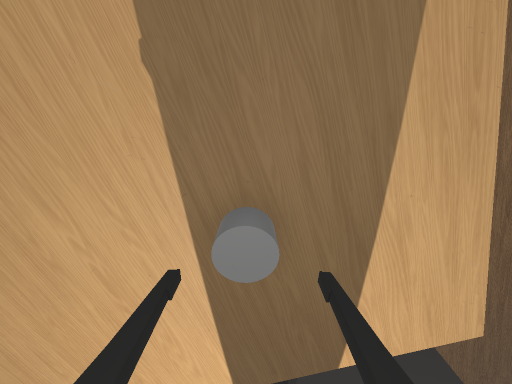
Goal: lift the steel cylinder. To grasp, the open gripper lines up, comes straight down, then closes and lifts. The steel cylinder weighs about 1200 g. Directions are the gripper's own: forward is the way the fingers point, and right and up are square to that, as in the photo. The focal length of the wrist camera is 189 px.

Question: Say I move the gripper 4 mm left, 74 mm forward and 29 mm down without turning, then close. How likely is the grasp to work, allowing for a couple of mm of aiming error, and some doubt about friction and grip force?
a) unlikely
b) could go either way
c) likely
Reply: c

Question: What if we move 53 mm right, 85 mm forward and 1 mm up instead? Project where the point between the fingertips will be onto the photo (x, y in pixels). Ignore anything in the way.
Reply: [301, 216]

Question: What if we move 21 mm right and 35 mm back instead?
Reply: [293, 331]

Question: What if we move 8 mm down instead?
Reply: [249, 285]

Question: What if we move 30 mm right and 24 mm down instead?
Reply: [293, 303]

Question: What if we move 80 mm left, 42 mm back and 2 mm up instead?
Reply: [58, 340]

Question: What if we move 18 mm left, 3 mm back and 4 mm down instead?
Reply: [221, 283]

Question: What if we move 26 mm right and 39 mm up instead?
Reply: [296, 221]

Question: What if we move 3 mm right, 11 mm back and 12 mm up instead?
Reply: [255, 272]
